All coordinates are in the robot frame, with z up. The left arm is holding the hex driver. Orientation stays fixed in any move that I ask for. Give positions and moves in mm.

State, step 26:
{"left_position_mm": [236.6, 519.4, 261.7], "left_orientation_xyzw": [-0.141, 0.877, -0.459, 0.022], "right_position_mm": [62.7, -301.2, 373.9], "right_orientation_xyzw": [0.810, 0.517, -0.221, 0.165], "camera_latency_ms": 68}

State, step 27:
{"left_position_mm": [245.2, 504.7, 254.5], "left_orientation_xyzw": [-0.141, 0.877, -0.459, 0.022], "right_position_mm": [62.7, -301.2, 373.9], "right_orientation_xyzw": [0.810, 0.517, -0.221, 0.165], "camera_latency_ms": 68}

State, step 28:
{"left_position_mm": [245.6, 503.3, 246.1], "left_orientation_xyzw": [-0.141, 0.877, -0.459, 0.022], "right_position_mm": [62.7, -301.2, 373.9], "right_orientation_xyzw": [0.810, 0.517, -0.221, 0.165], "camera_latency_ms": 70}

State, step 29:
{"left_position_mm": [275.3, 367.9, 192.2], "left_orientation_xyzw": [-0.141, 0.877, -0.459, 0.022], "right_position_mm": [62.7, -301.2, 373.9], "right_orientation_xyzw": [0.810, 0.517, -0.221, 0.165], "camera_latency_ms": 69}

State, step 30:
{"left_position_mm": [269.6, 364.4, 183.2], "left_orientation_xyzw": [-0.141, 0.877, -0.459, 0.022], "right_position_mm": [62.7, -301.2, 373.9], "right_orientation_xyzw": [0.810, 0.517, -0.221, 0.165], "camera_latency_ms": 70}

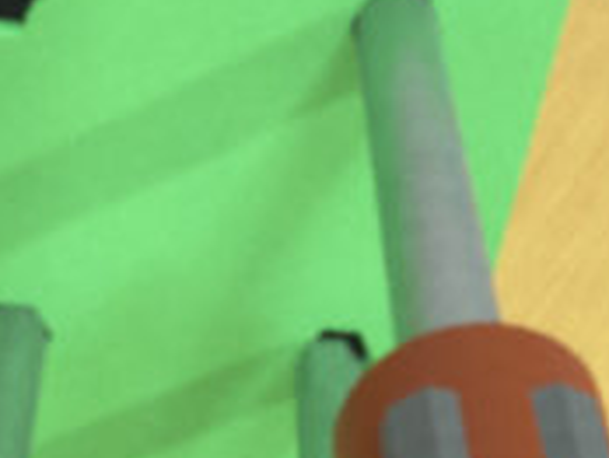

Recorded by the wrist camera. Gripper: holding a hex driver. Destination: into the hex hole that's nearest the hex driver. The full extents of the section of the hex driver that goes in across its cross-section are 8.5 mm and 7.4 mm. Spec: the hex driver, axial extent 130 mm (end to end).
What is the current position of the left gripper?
[269.6, 364.4, 183.2]
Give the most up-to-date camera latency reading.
70 ms
